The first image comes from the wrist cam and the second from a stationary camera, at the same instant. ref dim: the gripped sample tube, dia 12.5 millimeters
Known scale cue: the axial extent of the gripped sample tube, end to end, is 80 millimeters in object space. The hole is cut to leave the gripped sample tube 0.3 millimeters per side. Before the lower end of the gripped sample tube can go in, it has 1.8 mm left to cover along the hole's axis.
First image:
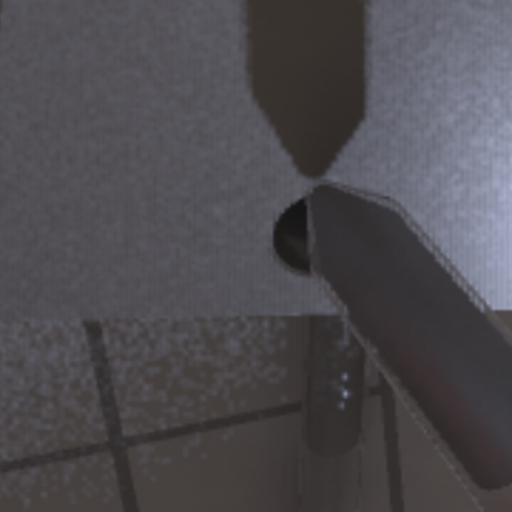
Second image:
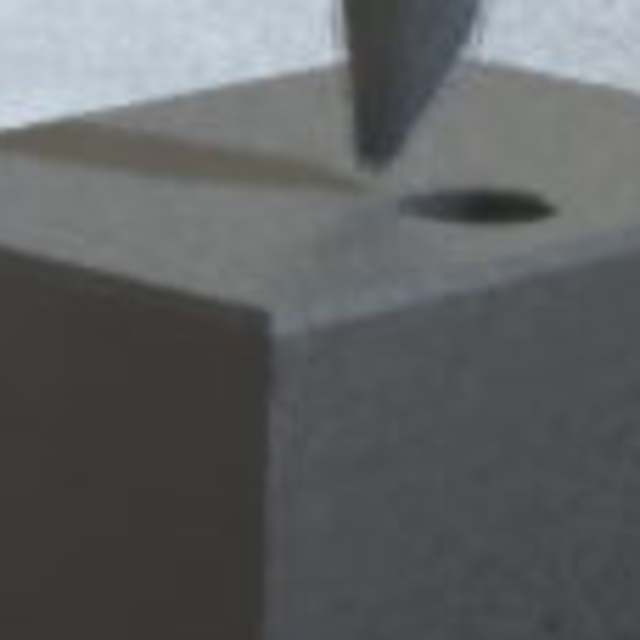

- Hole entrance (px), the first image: [325, 235]
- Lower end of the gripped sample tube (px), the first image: [317, 189]
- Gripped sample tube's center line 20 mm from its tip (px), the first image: [395, 288]
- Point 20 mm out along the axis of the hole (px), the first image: [334, 357]
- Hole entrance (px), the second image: [472, 204]
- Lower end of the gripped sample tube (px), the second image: [372, 169]
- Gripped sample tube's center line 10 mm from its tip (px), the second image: [400, 47]
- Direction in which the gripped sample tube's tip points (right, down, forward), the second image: [-0.22, 0.97, 0.03]
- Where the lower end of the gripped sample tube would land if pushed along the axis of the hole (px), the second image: [371, 190]
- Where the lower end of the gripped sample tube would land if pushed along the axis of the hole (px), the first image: [317, 180]

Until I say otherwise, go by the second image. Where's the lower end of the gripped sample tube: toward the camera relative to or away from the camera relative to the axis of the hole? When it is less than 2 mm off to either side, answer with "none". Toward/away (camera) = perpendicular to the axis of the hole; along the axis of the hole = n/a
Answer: Away

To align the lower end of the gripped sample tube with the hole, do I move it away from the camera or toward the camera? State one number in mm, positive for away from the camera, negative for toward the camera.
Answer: -3.7

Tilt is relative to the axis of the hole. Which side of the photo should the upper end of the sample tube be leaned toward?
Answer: The left.

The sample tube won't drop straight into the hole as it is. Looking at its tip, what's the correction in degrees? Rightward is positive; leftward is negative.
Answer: +10.3°

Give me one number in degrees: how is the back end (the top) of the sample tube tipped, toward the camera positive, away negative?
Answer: -20.5°

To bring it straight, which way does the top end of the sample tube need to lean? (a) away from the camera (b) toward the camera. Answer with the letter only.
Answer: b
